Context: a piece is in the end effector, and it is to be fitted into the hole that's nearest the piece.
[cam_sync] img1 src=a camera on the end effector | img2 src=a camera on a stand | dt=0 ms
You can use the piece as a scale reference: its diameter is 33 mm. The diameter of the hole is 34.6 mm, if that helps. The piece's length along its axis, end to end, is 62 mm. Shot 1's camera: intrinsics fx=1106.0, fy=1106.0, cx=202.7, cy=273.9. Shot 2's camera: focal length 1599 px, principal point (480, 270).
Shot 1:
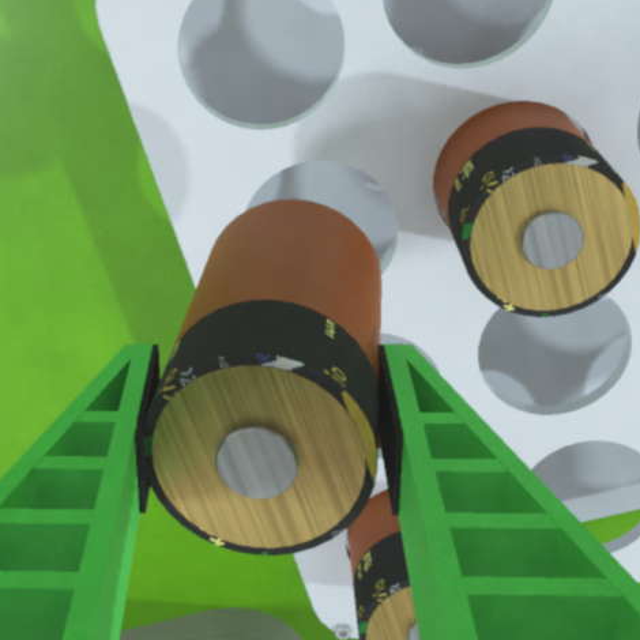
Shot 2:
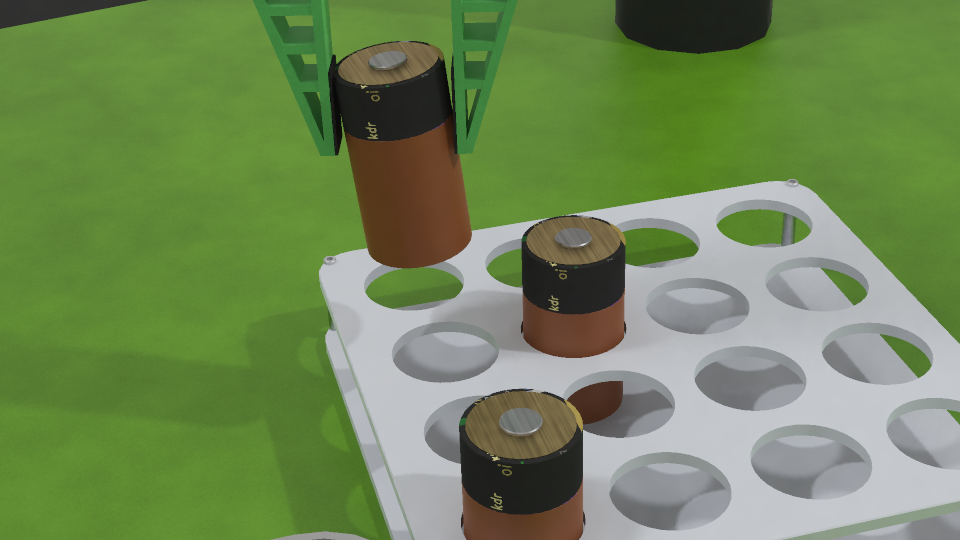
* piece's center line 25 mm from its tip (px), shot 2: (407, 171)
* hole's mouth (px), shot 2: (445, 351)
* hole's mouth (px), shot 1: (319, 234)
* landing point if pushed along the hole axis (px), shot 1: (289, 209)
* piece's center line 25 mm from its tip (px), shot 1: (281, 341)
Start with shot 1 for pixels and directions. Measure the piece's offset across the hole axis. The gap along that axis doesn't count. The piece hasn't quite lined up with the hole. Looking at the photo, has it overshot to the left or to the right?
It has overshot to the left.
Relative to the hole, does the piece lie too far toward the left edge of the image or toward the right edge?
It lies too far toward the left edge.
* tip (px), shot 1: (293, 280)
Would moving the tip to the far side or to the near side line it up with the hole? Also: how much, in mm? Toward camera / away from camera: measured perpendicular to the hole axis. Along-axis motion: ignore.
far side, 6.6 mm
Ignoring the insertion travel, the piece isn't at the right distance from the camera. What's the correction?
Move it farther from the camera.
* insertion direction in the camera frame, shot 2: [0.03, 0.85, 0.52]
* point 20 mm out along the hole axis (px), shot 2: (442, 298)
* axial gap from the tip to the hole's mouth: 37.5 mm
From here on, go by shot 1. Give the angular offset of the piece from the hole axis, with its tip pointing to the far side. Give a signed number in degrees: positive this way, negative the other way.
+1
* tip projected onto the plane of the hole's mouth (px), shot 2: (425, 340)
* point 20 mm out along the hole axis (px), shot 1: (323, 272)
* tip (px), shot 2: (420, 241)
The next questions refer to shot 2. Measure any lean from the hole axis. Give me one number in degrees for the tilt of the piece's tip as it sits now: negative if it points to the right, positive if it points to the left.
-6°
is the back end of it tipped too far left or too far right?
left
